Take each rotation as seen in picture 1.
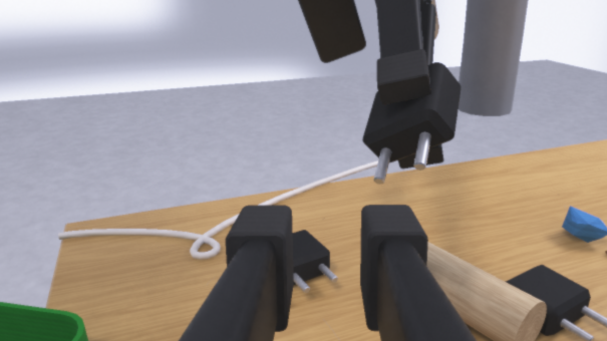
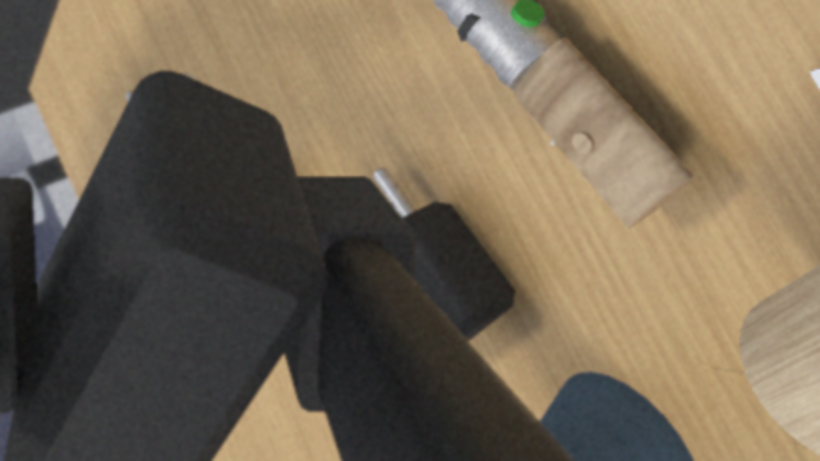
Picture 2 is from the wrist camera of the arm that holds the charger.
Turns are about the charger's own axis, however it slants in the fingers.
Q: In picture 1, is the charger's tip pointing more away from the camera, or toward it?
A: Toward
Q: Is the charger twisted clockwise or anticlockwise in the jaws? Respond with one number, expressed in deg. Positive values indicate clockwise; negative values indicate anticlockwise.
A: -25
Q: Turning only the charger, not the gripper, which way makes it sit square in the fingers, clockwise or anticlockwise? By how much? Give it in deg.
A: Clockwise, 25°
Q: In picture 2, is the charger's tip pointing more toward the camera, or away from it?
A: Away
